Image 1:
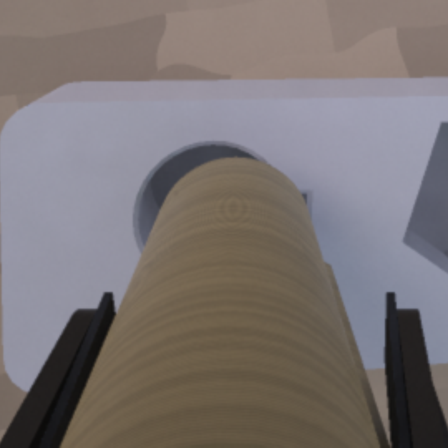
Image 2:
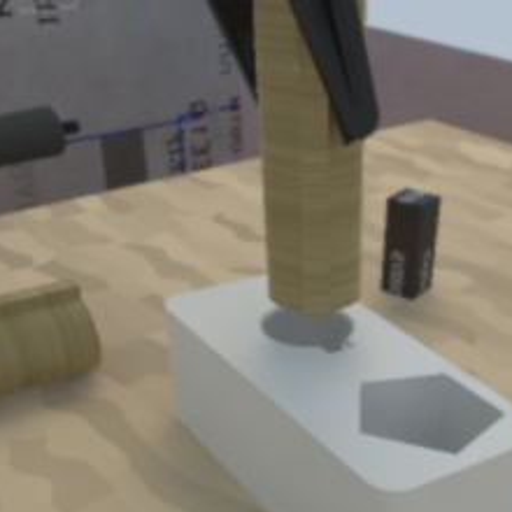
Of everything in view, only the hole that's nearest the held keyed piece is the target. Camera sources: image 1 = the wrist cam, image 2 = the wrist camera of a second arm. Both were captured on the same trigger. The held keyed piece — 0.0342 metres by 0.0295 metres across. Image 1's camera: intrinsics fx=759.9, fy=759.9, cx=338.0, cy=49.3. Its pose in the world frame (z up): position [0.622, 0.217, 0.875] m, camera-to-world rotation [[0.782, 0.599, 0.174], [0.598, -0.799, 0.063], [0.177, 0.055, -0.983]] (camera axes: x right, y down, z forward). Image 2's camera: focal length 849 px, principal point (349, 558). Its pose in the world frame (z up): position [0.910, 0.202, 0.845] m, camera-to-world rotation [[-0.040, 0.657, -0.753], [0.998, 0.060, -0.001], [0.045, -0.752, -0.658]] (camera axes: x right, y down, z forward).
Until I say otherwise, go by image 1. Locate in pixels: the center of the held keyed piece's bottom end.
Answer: (234, 233)
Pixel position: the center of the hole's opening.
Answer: (212, 217)
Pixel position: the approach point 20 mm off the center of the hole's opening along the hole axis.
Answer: (214, 247)
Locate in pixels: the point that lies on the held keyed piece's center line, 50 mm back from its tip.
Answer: (228, 351)
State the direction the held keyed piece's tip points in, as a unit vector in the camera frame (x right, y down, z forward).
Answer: [-0.12, -0.06, 0.99]
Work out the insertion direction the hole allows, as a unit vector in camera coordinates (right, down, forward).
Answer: [-0.18, -0.05, 0.98]
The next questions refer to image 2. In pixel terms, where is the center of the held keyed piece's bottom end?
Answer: (314, 294)
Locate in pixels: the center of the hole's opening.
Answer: (307, 324)
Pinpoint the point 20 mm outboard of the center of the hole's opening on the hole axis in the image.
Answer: (308, 264)
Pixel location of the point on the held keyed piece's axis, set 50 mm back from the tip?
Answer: (311, 120)
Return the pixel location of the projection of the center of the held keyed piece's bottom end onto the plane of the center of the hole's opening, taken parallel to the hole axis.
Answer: (314, 328)
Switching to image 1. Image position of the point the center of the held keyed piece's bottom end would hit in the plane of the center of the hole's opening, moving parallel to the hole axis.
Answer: (232, 216)
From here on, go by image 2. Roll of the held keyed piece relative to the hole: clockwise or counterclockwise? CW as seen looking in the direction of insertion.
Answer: Clockwise
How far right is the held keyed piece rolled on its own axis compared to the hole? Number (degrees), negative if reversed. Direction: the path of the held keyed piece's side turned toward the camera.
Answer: -31
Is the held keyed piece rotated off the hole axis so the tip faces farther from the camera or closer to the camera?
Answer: Closer
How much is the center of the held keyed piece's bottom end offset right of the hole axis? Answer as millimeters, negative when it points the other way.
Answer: +2.2
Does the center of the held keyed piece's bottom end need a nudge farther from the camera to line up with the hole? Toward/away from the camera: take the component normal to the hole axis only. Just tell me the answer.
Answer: Yes
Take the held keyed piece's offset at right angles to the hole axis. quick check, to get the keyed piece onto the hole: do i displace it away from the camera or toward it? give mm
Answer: away from the camera, 3.3 mm
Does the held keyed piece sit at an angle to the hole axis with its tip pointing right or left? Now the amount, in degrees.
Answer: Right, 2°
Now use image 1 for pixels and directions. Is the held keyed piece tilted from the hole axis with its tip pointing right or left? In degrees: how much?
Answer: Right, 3°
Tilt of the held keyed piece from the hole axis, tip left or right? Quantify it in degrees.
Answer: Right, 3°
